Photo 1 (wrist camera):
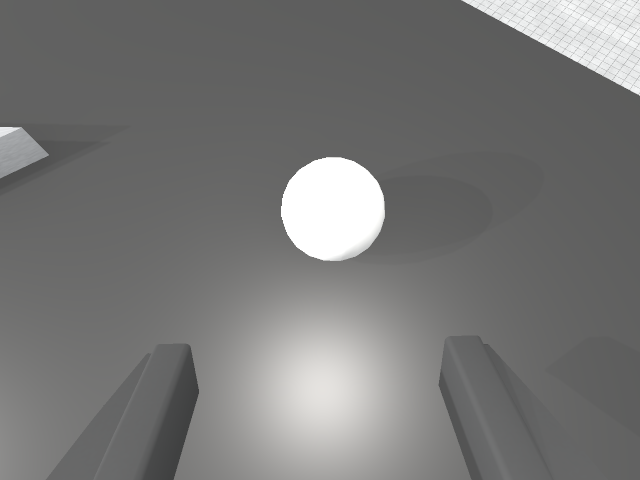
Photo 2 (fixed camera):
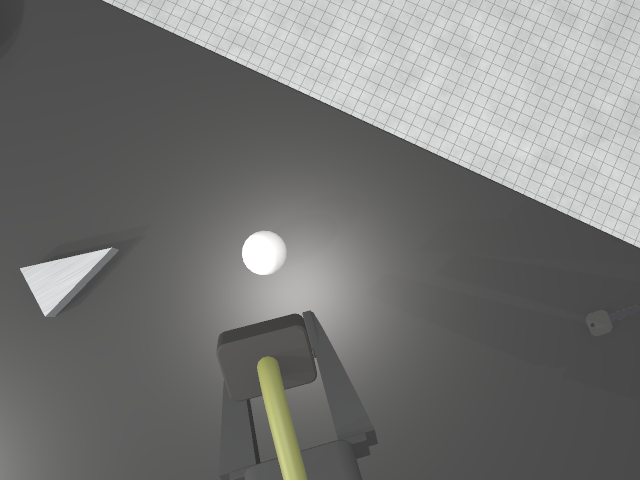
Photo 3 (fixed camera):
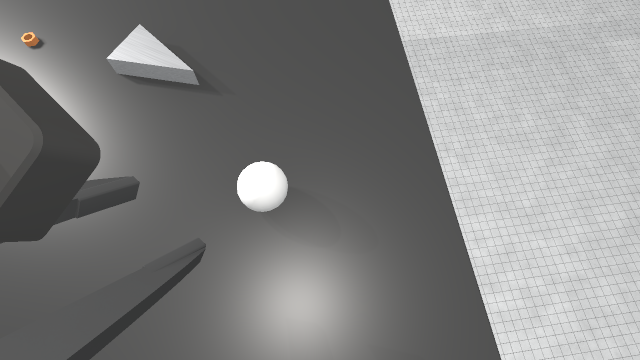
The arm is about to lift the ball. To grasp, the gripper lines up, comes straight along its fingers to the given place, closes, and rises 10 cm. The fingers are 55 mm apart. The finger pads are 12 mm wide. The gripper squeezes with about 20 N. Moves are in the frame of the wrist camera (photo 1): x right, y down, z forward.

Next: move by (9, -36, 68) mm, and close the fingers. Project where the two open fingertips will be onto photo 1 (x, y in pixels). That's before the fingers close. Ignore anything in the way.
(269, 221) and (415, 218)

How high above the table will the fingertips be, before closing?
33 mm

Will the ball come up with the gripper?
No

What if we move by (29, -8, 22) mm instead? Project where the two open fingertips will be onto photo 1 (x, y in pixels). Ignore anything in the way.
(324, 316) and (524, 311)
